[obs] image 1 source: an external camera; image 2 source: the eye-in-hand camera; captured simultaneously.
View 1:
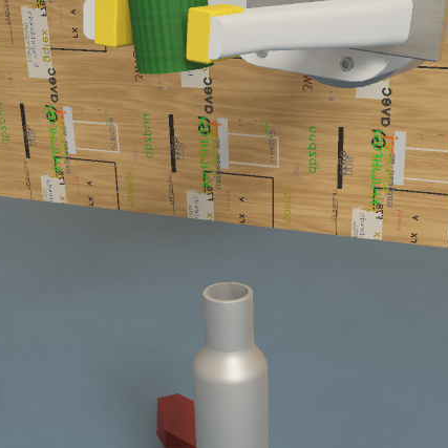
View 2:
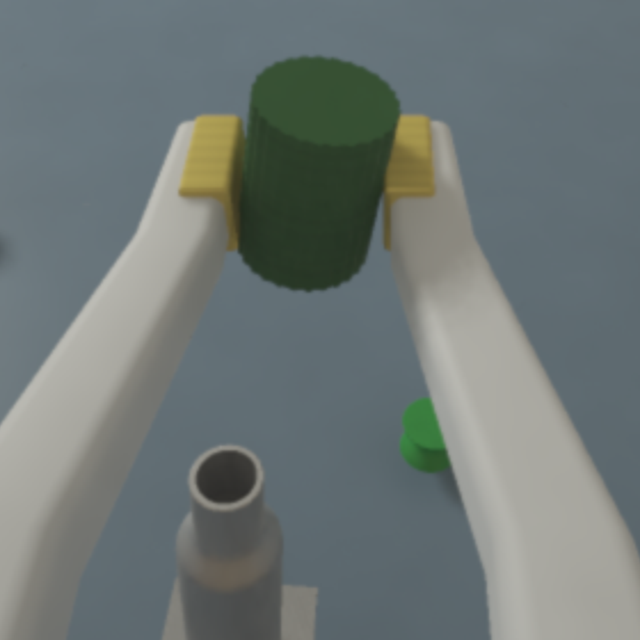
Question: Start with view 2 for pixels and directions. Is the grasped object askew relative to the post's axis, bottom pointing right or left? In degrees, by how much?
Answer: Left, 5°
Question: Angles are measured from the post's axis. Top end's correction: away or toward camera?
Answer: away
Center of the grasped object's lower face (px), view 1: (175,68)
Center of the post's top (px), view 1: (227,291)
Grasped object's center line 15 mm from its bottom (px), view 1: (169,12)
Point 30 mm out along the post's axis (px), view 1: (224,197)
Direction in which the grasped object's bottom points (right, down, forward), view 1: [0.09, 0.93, 0.36]
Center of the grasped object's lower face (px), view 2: (302,241)
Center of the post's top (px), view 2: (226,476)
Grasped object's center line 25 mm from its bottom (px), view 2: (322,120)
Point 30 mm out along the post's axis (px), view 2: (222,384)
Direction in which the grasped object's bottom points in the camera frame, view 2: [-0.17, 0.76, 0.62]
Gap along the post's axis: 66.2 mm
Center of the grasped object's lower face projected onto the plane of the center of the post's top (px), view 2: (294,474)
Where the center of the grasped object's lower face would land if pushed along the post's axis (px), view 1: (186,285)
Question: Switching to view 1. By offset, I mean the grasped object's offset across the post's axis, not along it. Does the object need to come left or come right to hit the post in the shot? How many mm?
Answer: Right, 12.5 mm
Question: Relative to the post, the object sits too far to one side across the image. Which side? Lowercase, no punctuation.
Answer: left
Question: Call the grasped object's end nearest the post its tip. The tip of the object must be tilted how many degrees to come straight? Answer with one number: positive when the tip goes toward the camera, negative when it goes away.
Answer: -4°
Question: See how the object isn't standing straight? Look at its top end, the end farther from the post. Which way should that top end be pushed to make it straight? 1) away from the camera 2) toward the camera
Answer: 2
